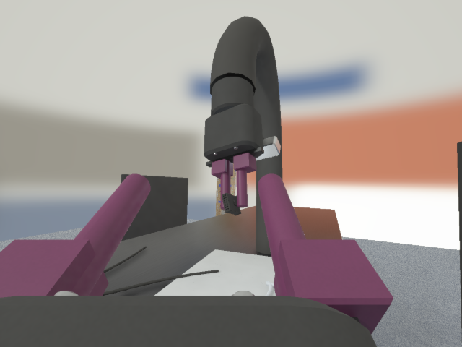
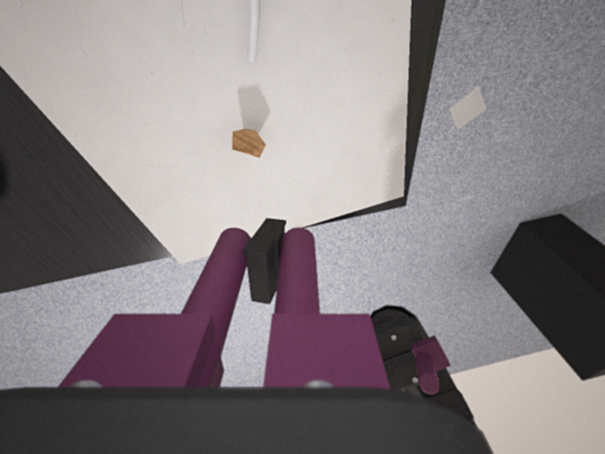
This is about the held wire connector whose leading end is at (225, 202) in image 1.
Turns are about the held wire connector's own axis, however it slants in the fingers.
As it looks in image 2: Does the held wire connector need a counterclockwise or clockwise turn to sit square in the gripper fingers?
Counterclockwise
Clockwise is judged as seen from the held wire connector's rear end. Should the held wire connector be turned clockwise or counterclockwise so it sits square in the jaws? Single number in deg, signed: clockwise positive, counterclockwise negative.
-13
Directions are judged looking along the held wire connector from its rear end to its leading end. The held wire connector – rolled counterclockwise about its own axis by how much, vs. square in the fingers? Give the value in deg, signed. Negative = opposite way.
-13
